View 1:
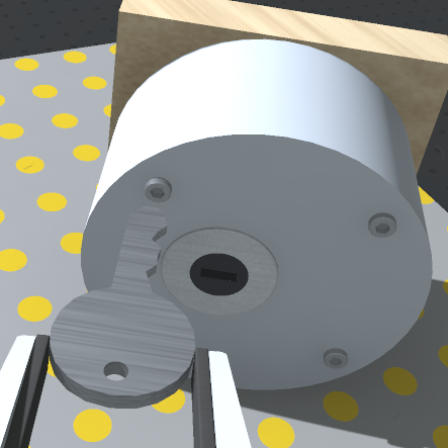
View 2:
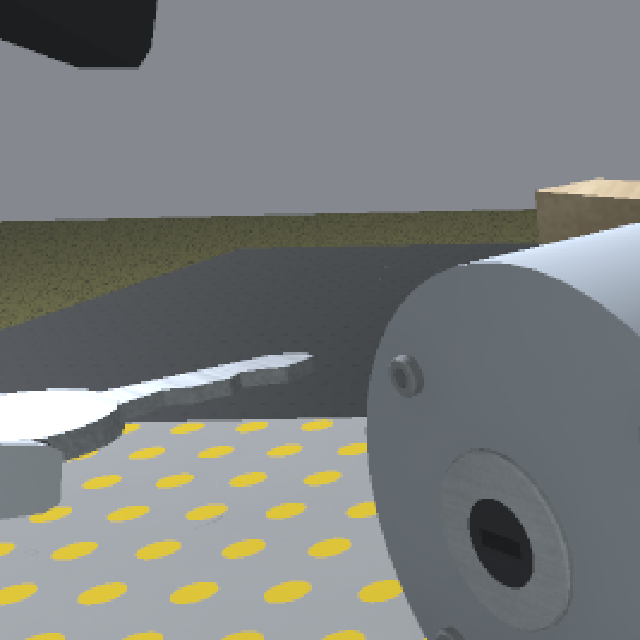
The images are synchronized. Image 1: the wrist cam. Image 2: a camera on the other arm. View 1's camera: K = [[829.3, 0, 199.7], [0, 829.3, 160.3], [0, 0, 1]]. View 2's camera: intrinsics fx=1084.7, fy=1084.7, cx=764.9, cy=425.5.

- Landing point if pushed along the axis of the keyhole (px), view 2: (397, 336)
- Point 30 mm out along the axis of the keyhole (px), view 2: (312, 635)

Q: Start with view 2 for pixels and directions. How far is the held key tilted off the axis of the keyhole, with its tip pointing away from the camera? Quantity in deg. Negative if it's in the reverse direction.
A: 1
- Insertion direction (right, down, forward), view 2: [0.61, -0.30, 0.73]
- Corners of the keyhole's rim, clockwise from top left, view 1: (201, 267), (238, 273), (236, 281), (199, 276)
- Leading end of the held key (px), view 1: (151, 210)

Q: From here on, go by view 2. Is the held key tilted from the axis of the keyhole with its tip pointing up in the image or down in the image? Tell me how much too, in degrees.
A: Down, 3°

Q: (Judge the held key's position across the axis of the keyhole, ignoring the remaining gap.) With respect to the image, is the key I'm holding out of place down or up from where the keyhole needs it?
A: up

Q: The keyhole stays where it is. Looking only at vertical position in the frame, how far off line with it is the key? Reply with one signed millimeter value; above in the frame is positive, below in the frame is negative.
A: +33 mm

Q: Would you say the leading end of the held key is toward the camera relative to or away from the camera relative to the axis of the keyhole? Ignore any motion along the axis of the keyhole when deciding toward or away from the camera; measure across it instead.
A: Away

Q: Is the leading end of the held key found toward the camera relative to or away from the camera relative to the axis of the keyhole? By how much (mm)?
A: Away, 4 mm
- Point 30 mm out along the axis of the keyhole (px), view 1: (209, 374)
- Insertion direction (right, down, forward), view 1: [0.09, -0.59, 0.80]
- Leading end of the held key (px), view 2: (309, 361)

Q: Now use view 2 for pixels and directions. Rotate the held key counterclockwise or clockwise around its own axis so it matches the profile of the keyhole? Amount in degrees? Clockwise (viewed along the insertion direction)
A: 0°

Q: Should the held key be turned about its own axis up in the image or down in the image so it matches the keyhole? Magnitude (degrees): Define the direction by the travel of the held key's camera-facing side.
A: 0°
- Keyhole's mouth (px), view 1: (219, 274)
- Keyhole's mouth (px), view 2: (500, 543)
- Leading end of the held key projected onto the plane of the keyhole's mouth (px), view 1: (160, 169)
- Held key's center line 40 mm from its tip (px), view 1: (120, 355)
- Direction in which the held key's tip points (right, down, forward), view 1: [0.08, -0.55, 0.83]
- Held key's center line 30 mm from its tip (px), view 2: (68, 416)
